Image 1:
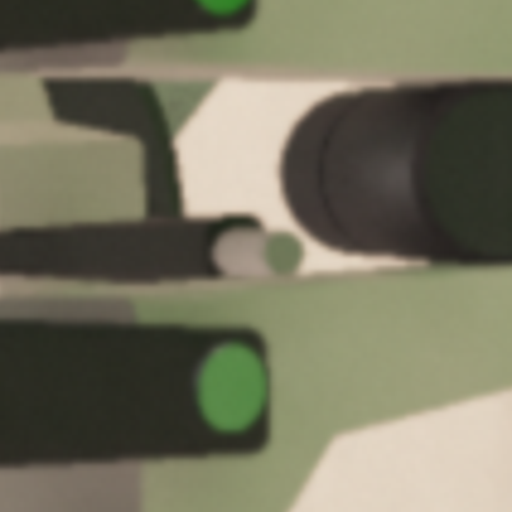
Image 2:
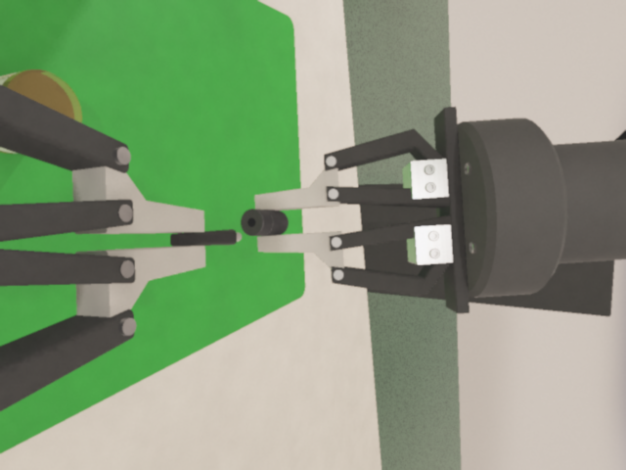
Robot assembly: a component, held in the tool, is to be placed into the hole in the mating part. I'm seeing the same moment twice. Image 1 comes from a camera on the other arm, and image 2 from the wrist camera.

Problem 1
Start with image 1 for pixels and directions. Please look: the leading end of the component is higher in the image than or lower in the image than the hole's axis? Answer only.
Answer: Lower

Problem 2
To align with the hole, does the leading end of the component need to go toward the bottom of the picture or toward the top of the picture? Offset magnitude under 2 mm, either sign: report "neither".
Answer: Up

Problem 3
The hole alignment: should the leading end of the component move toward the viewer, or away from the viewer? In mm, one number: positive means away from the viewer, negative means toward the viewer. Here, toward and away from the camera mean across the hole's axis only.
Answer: 0.5

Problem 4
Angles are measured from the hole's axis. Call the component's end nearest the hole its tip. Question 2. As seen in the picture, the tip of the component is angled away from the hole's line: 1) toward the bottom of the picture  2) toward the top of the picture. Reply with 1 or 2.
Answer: 2

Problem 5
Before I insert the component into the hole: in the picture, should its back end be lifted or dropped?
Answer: Lifted

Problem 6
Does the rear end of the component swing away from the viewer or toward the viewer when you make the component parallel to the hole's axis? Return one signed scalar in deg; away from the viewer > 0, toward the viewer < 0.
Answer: 10

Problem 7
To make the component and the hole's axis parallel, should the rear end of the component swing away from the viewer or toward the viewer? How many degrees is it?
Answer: Away, 10°
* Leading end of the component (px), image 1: (284, 253)
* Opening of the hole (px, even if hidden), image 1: (360, 172)
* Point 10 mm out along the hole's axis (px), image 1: (309, 172)
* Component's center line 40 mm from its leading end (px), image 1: (41, 251)
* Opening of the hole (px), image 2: (251, 222)
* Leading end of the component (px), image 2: (237, 236)
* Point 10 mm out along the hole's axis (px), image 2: (238, 222)
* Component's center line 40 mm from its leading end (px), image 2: (188, 239)
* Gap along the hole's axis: 12.8 mm
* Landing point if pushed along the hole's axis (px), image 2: (254, 236)
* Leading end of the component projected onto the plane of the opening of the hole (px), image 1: (349, 258)

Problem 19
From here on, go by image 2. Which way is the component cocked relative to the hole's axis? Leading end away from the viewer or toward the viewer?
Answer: Away

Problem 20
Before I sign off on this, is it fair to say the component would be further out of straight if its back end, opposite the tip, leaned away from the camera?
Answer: No
